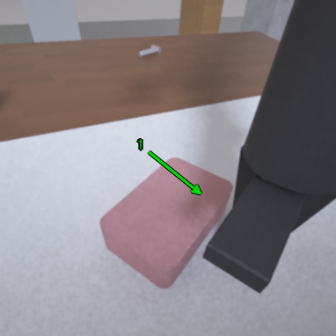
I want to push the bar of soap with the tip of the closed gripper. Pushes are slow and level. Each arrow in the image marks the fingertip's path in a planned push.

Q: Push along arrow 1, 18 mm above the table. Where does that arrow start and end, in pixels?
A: From (149, 152) to (199, 192)

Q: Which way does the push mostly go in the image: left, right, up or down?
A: right

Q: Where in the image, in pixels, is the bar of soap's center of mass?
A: (170, 213)

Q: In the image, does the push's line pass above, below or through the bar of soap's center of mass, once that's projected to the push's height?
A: Above it

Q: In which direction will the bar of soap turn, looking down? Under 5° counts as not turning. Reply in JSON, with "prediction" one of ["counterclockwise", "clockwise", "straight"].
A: {"prediction": "clockwise"}
